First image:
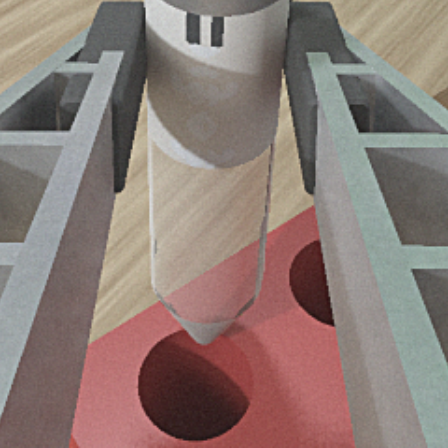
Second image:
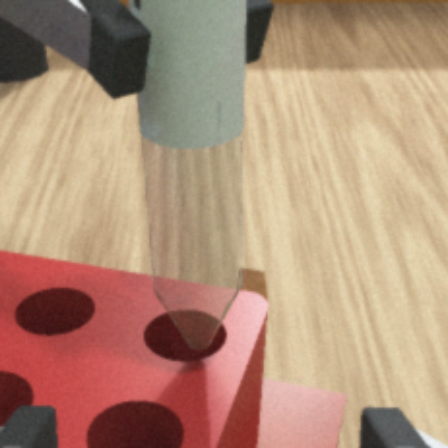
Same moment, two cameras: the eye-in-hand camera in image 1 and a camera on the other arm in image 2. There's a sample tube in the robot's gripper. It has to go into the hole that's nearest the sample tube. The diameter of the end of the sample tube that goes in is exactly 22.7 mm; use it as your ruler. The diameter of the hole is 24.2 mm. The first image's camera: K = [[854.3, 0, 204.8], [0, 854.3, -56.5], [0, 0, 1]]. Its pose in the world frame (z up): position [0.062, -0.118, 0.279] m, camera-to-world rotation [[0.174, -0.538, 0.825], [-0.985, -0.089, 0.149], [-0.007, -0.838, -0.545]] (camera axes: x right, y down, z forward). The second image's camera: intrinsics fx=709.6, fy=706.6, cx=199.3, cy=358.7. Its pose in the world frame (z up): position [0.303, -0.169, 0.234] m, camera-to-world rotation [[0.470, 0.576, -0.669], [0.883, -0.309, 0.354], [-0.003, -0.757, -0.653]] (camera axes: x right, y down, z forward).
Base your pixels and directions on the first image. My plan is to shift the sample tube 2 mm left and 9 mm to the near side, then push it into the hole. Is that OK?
Yes. It's already straight, so go ahead.
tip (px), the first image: (204, 332)
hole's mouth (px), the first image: (195, 381)
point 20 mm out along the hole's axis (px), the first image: (194, 324)
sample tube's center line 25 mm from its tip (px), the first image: (207, 257)
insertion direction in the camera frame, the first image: [0.01, 0.84, 0.55]
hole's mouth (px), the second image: (185, 334)
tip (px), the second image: (199, 343)
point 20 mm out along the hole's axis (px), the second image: (184, 277)
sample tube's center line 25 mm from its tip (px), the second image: (196, 269)
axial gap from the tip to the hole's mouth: 3 mm
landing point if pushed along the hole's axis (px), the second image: (199, 352)
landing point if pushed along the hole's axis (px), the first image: (204, 341)
